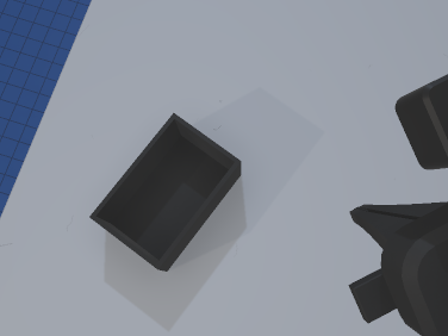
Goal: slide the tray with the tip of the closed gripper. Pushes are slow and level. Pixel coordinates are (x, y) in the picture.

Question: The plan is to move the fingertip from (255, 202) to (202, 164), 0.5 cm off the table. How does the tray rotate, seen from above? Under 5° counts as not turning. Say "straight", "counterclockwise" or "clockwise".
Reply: counterclockwise
